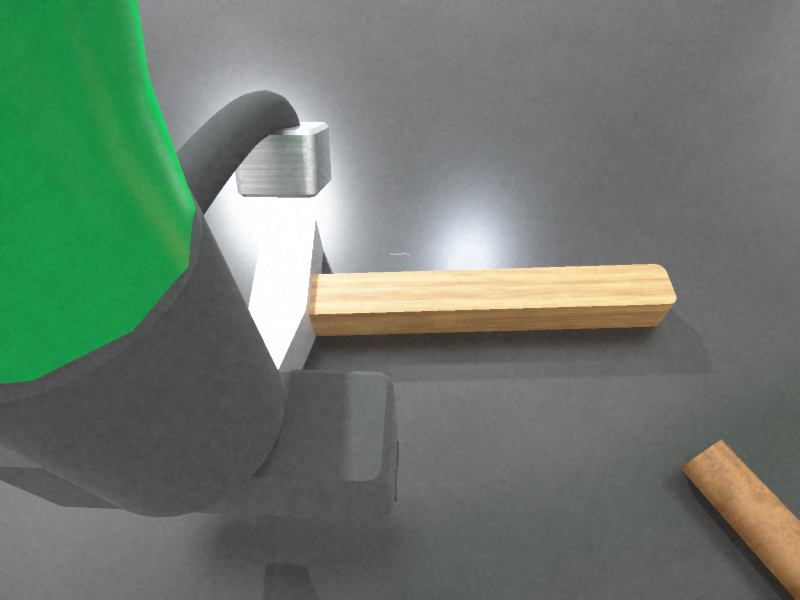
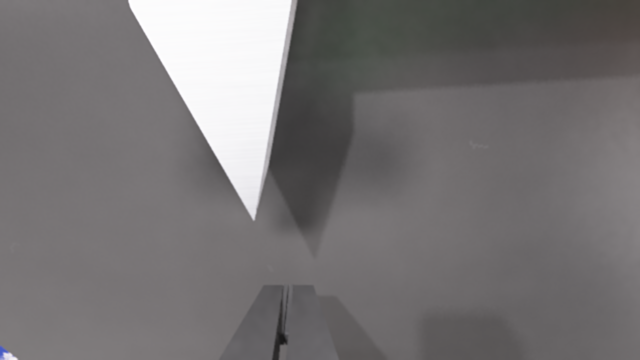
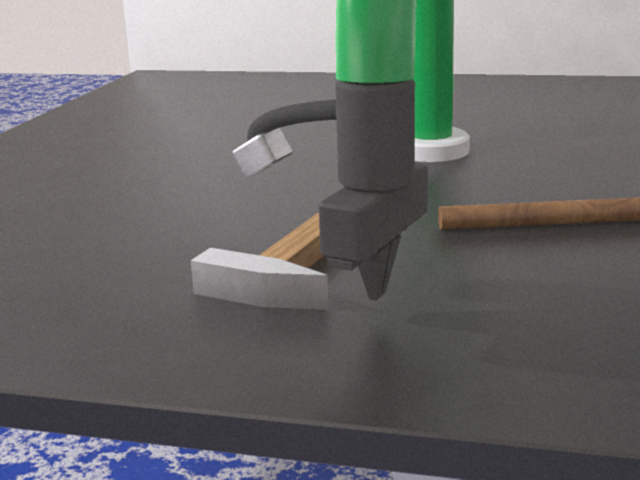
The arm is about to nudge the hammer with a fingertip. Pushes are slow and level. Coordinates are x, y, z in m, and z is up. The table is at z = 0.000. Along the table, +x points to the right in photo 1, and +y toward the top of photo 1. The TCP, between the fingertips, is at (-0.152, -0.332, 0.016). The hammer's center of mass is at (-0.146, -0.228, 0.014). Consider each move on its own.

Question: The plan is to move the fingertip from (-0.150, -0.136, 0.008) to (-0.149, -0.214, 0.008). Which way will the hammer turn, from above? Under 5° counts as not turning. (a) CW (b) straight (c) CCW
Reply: b

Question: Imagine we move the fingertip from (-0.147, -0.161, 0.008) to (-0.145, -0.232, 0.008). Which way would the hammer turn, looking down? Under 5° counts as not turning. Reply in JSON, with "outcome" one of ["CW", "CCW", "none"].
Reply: {"outcome": "none"}

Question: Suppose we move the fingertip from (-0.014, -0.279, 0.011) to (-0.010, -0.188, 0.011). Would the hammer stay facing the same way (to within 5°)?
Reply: No

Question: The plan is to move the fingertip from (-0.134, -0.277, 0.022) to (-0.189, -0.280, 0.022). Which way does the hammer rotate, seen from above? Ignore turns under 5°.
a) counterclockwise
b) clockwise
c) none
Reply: b

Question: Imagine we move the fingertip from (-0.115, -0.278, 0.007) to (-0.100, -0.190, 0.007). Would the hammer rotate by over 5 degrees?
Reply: Yes.

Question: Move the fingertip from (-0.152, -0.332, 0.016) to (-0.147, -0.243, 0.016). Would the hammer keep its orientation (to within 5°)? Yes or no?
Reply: No

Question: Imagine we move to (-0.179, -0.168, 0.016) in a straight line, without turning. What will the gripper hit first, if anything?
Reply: The hammer

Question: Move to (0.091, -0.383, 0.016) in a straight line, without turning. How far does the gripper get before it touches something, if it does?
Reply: About 0.205 m

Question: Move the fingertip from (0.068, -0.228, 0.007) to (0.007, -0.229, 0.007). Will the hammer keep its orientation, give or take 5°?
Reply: Yes

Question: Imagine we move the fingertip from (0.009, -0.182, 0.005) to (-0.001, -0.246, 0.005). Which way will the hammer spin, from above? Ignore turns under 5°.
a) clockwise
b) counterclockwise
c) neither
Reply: a

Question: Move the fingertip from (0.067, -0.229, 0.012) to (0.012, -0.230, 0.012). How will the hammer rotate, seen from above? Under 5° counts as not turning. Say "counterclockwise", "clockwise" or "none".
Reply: none

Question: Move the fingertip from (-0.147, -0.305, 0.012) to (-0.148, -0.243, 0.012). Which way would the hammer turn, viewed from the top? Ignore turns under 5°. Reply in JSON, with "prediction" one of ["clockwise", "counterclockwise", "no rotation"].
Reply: {"prediction": "clockwise"}

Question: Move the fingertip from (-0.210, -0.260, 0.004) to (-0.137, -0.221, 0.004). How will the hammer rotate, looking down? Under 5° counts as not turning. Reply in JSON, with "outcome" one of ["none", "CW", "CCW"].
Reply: {"outcome": "none"}
